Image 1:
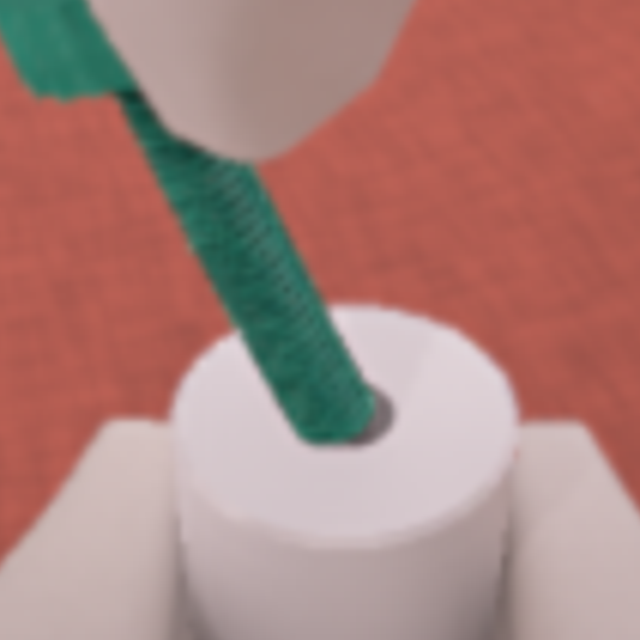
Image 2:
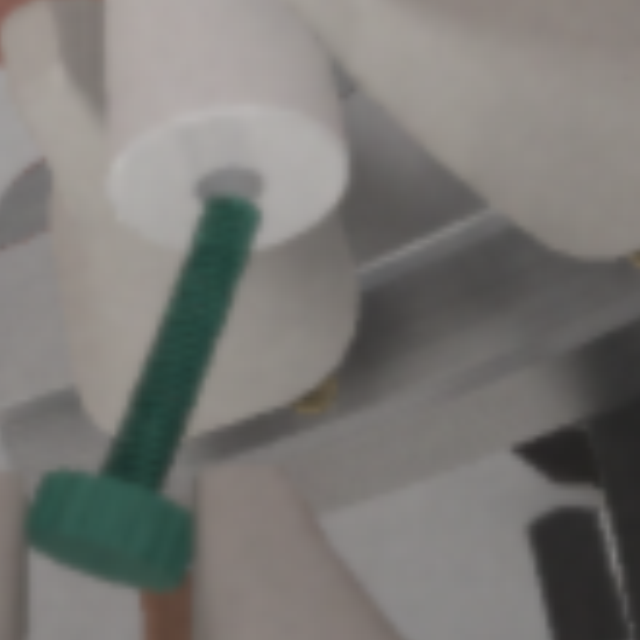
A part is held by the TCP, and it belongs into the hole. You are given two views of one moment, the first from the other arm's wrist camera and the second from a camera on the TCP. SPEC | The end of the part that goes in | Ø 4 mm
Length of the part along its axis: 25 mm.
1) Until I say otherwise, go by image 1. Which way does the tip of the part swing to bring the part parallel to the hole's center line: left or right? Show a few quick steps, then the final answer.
Tip at (335, 418)
10 mm back along its center line: (246, 253)
If it were straight, that would be at (336, 255)
The difference has a component of 90.8 px left
At about 24.8 px/mm, that's 90.8 / 24.8 = 3.7 mm
Its back end leans asin(3.7 / 10) = 22° that way, so its tip points right
Final answer: Left
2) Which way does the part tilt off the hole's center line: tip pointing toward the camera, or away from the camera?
Toward
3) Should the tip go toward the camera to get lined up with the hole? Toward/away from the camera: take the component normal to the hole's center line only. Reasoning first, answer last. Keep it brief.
Image 1: tip at (335, 418), hole at (344, 413)
Image 2: tip at (234, 208), hole at (229, 188)
Let g be the gap along the axis, d the offset away from image 1's camera, and s the offset to the right in image 1
s ≈ -0.4 mm
In image 1 it looks -0.2 mm out along the axis: 0.68 g + 0.74 d = -0.2
In image 2 it looks 1.4 mm out along the axis: 0.79 g - 0.53 d - 0.3 s = 1.4
Solving: g = 0.9 mm, d = -1.1 mm
Final answer: No
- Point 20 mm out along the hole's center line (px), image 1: (348, 54)
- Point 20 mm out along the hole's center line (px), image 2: (254, 463)
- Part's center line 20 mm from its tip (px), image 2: (128, 488)
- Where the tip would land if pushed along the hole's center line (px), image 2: (233, 199)
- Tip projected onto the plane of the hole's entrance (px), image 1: (335, 430)
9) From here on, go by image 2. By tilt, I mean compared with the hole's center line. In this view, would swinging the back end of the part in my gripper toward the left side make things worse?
Yes
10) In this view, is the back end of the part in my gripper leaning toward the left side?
Yes
